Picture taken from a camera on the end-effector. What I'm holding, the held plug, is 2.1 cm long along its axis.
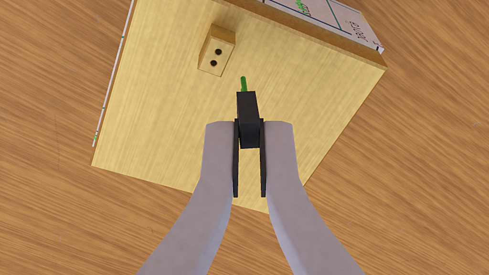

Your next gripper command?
Swing the held plug's rear end 2.9 degrees to the left and 2.6 degrees toward the viewer, pivoting on its leading end. Roll it 24.0 degrees clockwise, as seen from its rear end. Move the held plug 7.1 mm to the left and 5.4 mm toward the viewer. Then guide it straight in.
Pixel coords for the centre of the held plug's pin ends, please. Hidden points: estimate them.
(243, 84)
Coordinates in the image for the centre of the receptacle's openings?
(216, 58)
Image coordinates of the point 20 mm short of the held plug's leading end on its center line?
(249, 133)
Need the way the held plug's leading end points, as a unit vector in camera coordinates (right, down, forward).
[-0.08, -0.65, 0.75]
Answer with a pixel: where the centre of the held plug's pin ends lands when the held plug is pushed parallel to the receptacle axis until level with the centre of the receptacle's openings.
(242, 76)
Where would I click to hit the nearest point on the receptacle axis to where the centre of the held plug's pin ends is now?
(215, 65)
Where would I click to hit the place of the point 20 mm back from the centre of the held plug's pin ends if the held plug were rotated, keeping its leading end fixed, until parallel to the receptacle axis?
(245, 130)
